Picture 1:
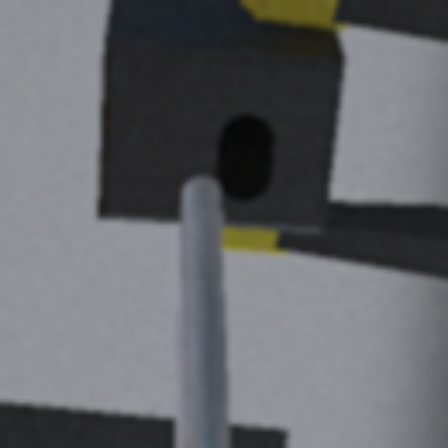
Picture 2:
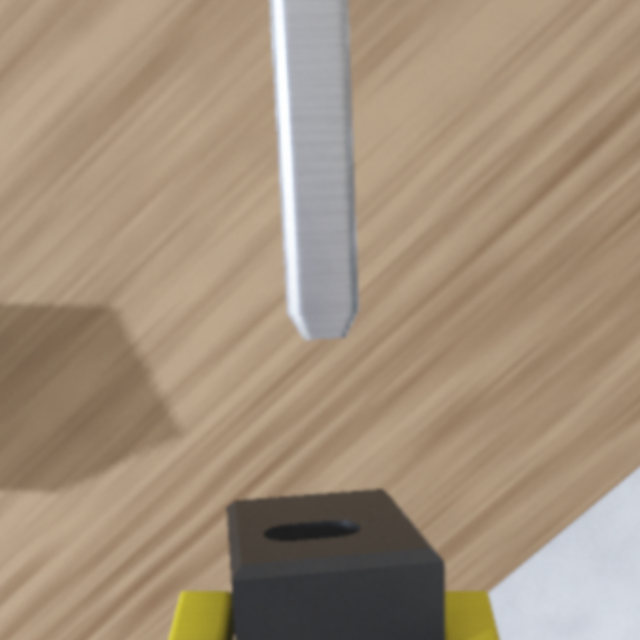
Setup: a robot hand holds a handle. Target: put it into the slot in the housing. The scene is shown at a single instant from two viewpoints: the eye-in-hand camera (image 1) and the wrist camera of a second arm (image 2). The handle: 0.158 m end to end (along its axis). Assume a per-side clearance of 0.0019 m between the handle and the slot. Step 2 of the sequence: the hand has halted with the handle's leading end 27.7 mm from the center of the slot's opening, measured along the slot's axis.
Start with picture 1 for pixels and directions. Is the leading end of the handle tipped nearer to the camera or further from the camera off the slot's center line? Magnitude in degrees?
0°
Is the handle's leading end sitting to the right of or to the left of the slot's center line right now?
Left
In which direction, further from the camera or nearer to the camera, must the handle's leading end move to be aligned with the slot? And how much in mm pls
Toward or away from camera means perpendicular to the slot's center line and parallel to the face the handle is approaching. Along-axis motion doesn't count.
Further, 5 mm
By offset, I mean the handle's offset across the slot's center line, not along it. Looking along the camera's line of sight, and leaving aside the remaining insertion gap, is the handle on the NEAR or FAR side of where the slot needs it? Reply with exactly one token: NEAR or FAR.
NEAR
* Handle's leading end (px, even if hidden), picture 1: (199, 202)
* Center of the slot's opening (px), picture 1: (245, 158)
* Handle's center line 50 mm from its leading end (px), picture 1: (202, 387)
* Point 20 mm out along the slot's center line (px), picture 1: (249, 211)
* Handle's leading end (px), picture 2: (324, 338)
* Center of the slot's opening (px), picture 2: (312, 530)
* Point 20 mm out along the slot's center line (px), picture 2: (305, 397)
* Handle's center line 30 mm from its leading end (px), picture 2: (314, 122)
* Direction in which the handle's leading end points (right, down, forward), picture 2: [0.04, 0.97, 0.26]
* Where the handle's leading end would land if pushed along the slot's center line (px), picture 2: (332, 514)
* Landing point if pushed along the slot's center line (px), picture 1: (198, 130)
